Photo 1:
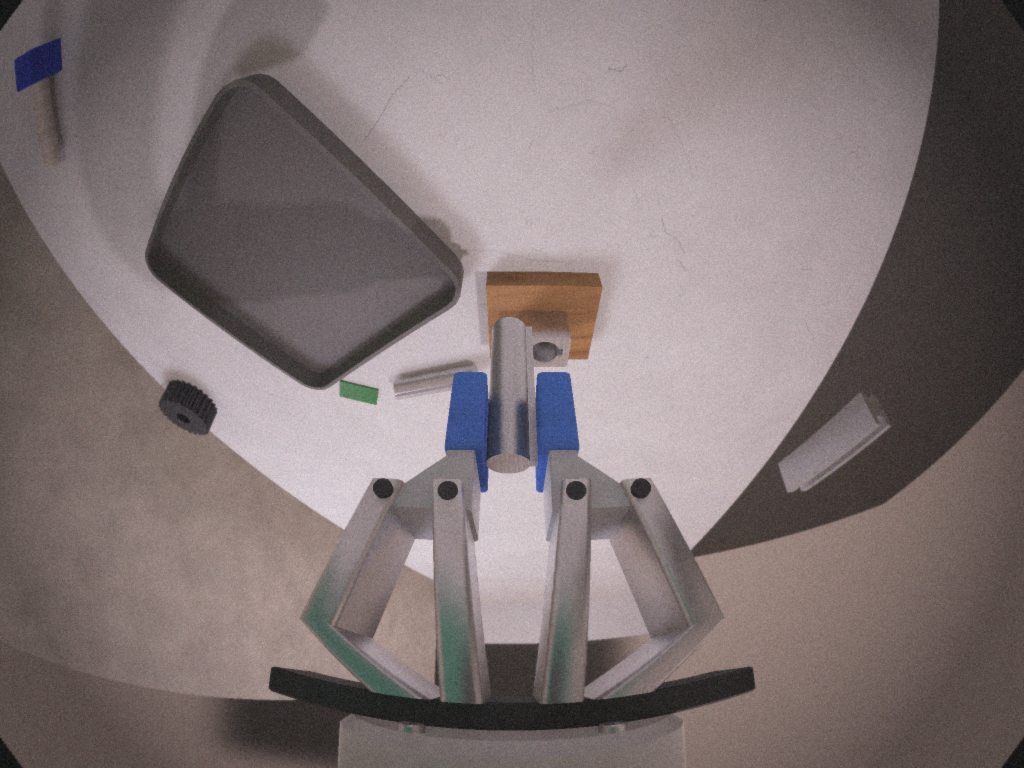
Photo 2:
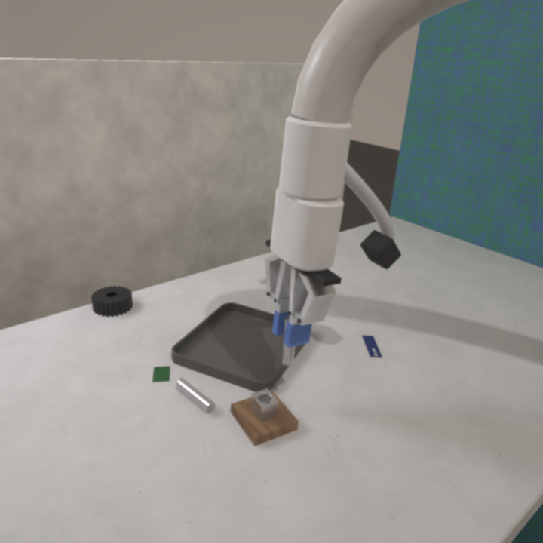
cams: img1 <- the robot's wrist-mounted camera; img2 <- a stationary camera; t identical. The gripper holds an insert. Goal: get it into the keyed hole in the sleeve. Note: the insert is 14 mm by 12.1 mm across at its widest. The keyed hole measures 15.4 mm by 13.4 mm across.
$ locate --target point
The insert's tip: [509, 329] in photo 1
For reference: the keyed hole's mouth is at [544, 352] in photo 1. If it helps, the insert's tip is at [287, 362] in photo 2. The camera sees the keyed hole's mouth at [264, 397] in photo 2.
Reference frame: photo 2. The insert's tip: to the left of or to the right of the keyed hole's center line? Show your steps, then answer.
Tip at [287, 362], keyed hole at [264, 397]
Gap along the axis ≈ 22.1 mm
Pushed straight in, it lands at [286, 379]
Its miss has a component of 20.4 px right
Scale that way ≈ 0.97 px/mm
Offset = 20.4 / 0.97 = 21.0 mm
Answer: Right
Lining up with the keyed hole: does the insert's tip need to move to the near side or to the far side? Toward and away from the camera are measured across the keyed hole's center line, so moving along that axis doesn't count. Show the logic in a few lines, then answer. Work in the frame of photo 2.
Photo 2: tip at [287, 362], keyed hole at [264, 397]
Photo 1: tip at [509, 329], keyed hole at [544, 352]
Let g be the gap along the axis, d the offset away from photo 2's camera, and s the offset to the right in photo 2
s ≈ 21.2 mm
In photo 2 it looks 37.5 mm out along the axis: 0.76 g + 0.64 d - 0.02 s = 37.5
In photo 1 it looks -9.3 mm out along the axis: 0.73 g - 0.43 d - 0.53 s = -9.3
Solving: g = 22.1 mm, d = 33.0 mm
Answer: Near side
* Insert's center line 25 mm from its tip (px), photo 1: [508, 384]
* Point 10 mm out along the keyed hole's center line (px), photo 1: [545, 369]
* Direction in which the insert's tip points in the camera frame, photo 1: [0.00, -0.78, 0.63]
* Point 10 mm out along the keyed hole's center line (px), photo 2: [265, 390]
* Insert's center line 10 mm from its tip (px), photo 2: [288, 354]
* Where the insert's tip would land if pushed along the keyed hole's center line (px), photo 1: [509, 291]
